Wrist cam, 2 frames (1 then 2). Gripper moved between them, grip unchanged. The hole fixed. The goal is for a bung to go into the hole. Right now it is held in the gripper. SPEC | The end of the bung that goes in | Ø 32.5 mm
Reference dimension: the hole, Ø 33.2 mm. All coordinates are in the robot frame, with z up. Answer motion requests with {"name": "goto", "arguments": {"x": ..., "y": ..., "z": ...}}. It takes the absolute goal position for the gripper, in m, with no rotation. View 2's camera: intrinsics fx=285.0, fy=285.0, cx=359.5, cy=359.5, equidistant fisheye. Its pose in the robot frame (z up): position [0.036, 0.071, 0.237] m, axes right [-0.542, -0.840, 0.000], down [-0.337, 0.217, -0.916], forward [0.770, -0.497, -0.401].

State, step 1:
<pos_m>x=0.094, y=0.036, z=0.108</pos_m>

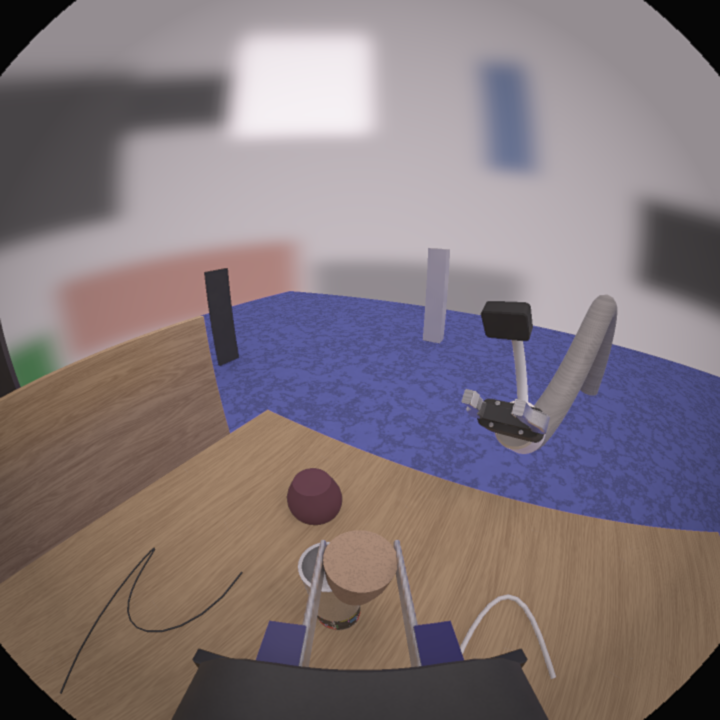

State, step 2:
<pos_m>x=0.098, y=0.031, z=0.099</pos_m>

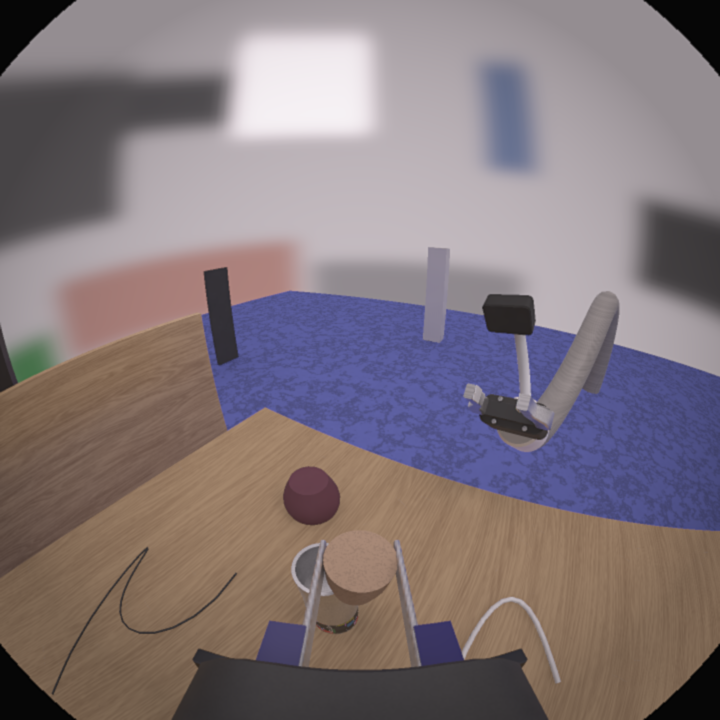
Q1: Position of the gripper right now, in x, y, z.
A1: x=0.098, y=0.031, z=0.099

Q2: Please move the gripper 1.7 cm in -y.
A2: {"name": "goto", "arguments": {"x": 0.098, "y": 0.014, "z": 0.099}}

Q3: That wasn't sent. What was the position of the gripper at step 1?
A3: x=0.094, y=0.036, z=0.108
